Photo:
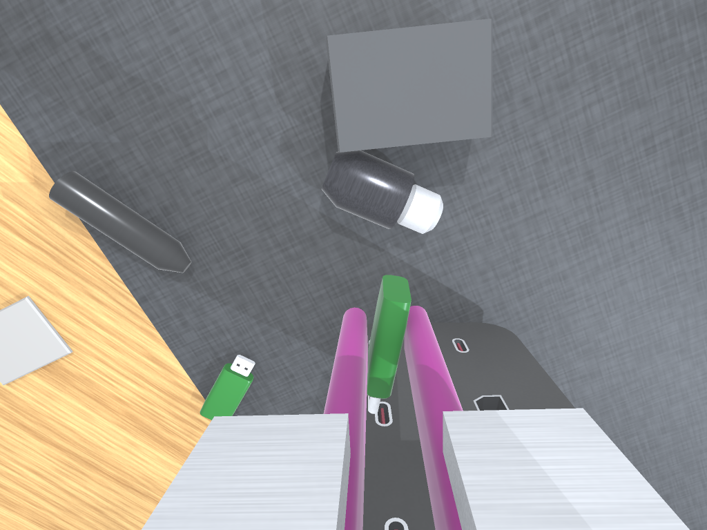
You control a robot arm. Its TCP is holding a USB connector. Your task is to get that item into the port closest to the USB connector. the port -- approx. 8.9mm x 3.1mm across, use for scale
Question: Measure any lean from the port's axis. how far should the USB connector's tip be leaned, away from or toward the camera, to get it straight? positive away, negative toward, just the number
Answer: -5°
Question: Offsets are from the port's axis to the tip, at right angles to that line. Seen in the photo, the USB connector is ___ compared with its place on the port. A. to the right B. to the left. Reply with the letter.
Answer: B
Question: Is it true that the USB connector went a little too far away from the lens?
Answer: No
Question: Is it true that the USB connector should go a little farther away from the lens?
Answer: Yes
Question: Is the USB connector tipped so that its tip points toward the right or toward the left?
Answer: Its tip points toward the left.
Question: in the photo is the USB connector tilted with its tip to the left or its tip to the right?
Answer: left
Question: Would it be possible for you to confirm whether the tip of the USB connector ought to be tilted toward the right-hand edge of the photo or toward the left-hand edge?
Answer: It ought to be tilted toward the right-hand edge.
